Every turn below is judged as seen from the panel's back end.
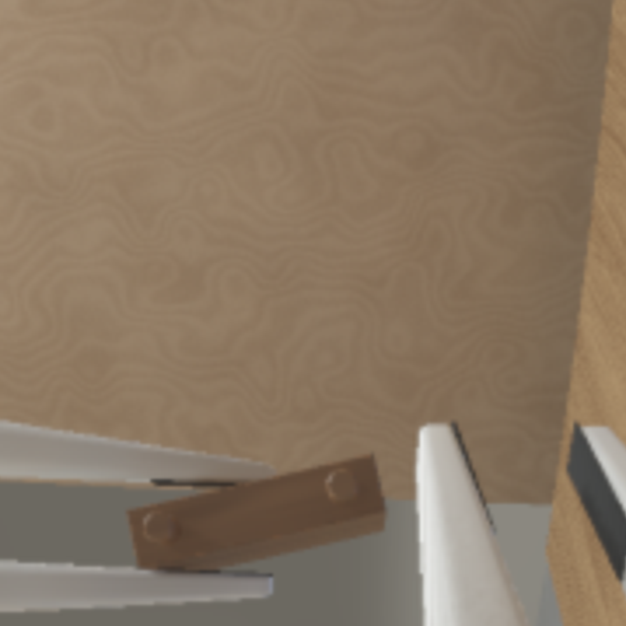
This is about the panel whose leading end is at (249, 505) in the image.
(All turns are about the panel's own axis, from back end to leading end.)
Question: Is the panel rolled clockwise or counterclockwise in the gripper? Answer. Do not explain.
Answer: Clockwise
